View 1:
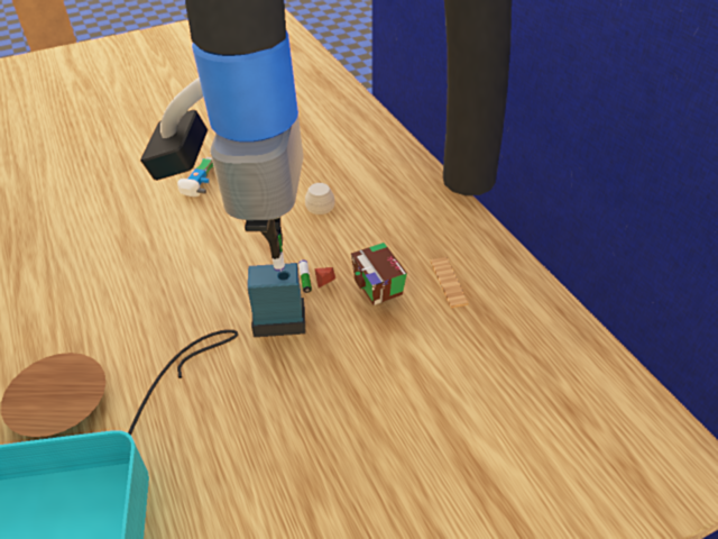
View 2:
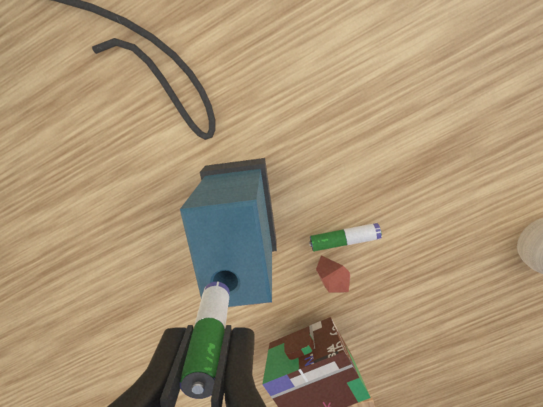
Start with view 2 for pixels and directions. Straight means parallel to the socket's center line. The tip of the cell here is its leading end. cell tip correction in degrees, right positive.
2

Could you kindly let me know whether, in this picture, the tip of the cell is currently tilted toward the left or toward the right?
The tip is tilted toward the left.

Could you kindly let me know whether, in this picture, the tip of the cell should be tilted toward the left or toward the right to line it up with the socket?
The tip should be tilted toward the right.

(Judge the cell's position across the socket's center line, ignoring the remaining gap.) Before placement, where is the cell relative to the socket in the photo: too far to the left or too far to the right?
It's too far to the left.

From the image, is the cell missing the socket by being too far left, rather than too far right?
Yes

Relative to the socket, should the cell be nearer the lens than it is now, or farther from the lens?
Farther

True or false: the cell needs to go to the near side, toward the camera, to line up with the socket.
False
